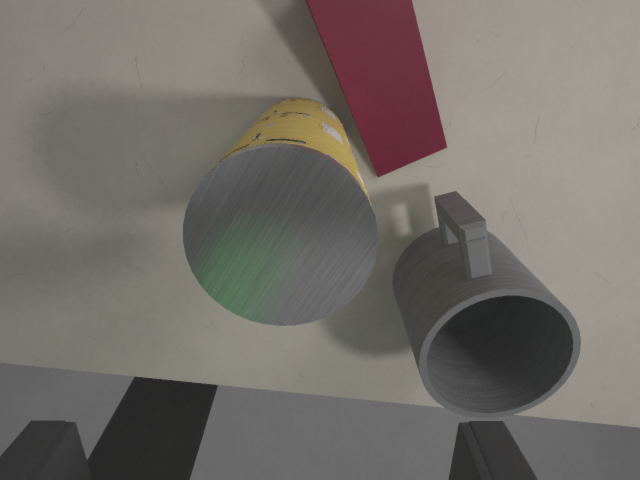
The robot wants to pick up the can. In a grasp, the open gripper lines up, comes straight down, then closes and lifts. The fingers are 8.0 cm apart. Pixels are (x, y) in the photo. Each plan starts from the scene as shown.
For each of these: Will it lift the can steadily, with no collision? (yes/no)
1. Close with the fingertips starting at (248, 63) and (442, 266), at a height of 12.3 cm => no
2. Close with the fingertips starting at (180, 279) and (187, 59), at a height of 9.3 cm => no
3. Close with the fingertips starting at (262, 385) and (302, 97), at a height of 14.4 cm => no
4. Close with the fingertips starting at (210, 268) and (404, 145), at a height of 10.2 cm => yes
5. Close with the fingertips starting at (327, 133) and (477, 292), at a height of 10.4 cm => no
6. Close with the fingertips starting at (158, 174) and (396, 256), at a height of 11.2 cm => yes
